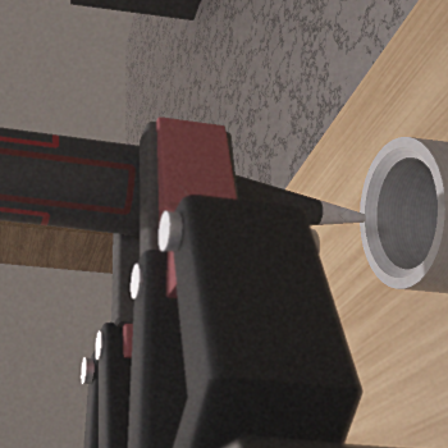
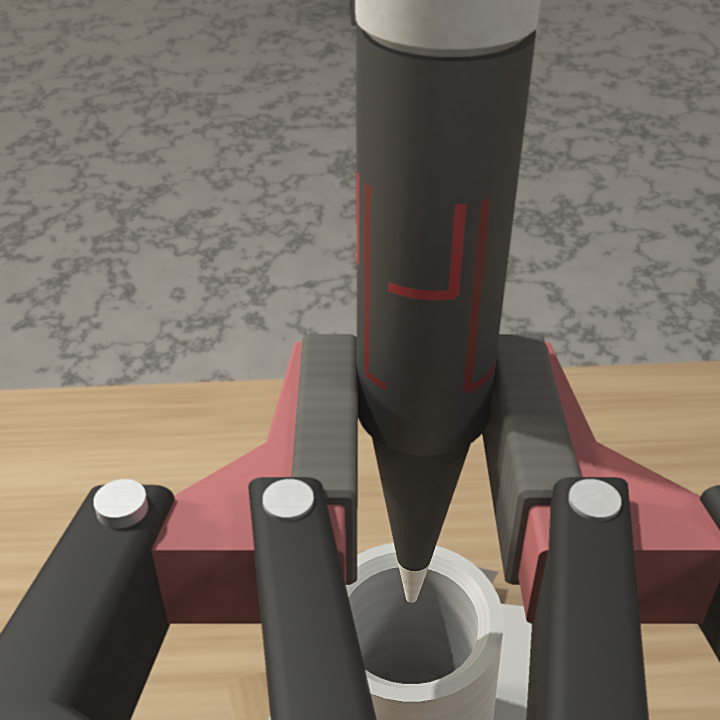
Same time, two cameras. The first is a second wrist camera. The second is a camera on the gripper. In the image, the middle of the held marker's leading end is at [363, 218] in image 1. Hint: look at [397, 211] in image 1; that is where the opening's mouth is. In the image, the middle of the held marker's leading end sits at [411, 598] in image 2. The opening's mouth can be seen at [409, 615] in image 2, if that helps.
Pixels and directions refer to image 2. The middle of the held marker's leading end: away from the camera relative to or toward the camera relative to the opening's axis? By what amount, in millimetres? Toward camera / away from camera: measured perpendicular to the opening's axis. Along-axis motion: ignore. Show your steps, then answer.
Image 2: leading end at [411, 598], opening at [409, 615]
Image 1: leading end at [363, 218], opening at [397, 211]
Let g be the gap along the axis, d the offset away from image 2's camera, and s the offset to the right in image 2
s ≈ 0.3 mm
In image 2 it looks 2.3 mm out along the axis: 0.58 g + 0.82 d = 2.3
In image 1 it looks 5.4 mm out along the axis: 0.86 g + 0.25 d - 0.44 s = 5.4
Solving: g = 7.1 mm, d = -2.2 mm
=> toward, 2.2 mm
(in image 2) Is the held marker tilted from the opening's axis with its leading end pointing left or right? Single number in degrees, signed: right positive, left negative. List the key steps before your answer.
Leading end at [411, 598]
50 mm back along its center line: [428, 307]
If it were straight, that would be at [412, 307]
The difference has a component of 16.1 px right
At about 9.52 px/mm, that's 16.1 / 9.52 = 1.7 mm
Its rear end leans asin(1.7 / 50) = 2° that way, so its leading end points left
=> -2
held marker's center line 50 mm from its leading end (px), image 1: [88, 184]
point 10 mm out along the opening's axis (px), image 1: [345, 206]
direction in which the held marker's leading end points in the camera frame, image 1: [0.98, 0.13, 0.13]
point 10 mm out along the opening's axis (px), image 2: [409, 572]
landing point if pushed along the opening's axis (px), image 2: [411, 628]
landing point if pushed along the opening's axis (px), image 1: [401, 221]
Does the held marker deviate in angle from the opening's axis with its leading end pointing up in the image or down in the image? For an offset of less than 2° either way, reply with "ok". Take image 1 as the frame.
ok
